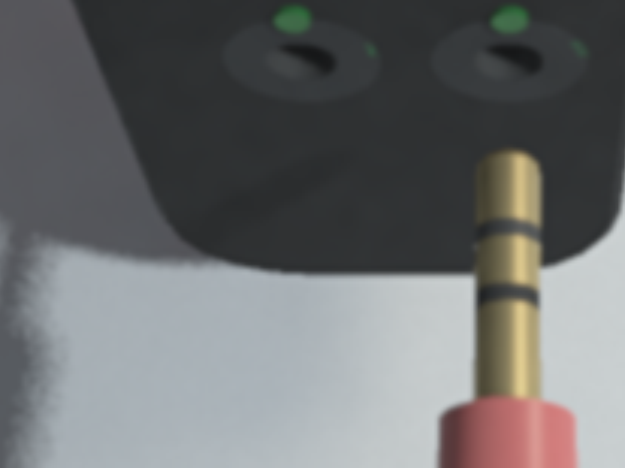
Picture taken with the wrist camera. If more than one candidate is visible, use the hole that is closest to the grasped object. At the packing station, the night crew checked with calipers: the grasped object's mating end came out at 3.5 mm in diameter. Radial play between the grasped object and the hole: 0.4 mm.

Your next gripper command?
It's lined up and straight, so push it straight in.

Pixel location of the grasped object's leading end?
(507, 159)

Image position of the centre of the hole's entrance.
(509, 61)

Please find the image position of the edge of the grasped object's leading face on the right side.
(528, 159)

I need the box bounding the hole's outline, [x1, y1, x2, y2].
[474, 42, 544, 79]

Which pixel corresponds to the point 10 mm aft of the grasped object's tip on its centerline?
(507, 339)

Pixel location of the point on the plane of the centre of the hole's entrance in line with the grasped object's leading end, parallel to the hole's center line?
(507, 61)

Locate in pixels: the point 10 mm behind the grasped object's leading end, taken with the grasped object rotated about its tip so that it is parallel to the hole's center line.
(507, 339)
